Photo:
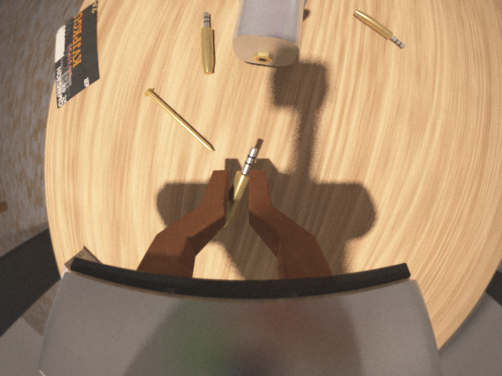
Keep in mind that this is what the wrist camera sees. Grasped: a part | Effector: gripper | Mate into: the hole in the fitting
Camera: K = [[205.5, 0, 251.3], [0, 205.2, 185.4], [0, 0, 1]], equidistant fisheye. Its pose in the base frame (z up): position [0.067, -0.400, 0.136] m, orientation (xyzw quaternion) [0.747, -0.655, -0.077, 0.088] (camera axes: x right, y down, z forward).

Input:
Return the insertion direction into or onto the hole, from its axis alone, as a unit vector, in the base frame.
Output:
[1.00, 0.00, 0.00]

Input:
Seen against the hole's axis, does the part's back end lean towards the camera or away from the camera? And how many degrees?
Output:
away, 4°

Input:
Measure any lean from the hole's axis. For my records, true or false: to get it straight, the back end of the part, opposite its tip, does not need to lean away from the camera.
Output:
True

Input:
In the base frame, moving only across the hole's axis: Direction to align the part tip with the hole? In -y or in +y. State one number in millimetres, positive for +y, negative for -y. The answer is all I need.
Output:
1.9

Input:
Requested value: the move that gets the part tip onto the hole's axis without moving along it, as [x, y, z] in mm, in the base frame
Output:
[0.0, 1.9, 1.1]

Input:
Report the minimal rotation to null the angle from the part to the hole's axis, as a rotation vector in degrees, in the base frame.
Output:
[0, 4, 14]

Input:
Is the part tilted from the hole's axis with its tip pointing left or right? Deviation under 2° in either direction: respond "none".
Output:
right

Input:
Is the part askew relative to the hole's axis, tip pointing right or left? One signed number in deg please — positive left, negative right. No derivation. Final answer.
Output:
-14
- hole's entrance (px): [262, 59]
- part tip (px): [254, 147]
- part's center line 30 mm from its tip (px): [232, 202]
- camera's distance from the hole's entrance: 10.5 cm
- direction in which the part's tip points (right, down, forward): [0.37, -0.89, -0.28]
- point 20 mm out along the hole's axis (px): [257, 98]
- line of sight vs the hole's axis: 68°
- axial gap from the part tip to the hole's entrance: 43.8 mm
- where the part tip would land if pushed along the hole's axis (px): [266, 61]
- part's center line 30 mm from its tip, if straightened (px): [246, 206]
